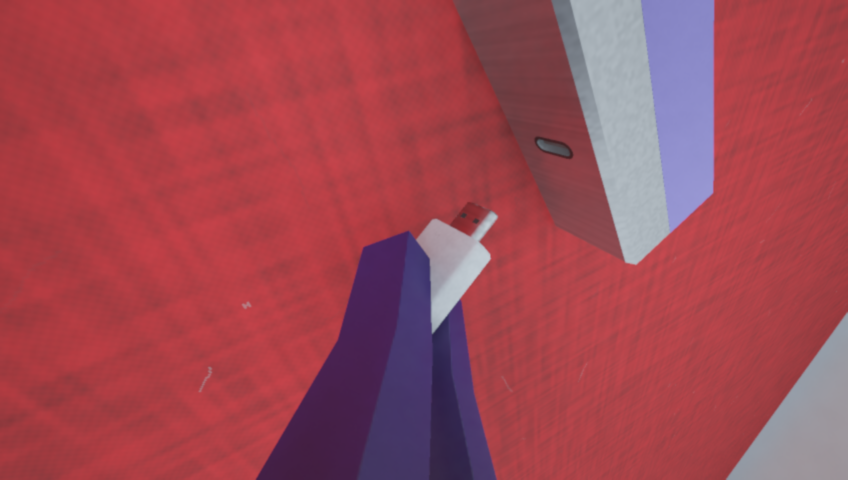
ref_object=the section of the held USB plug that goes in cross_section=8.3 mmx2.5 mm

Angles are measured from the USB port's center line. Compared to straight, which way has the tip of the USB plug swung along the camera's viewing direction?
Away from the camera
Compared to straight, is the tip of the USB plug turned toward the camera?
No
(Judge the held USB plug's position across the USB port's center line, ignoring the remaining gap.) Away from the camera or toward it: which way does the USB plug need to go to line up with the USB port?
toward
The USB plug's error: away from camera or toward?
Away from the camera.
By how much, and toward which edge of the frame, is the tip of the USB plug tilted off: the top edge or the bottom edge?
9° toward the top edge
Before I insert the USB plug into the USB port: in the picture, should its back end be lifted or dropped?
Lifted
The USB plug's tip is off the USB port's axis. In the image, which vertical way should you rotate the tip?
Down
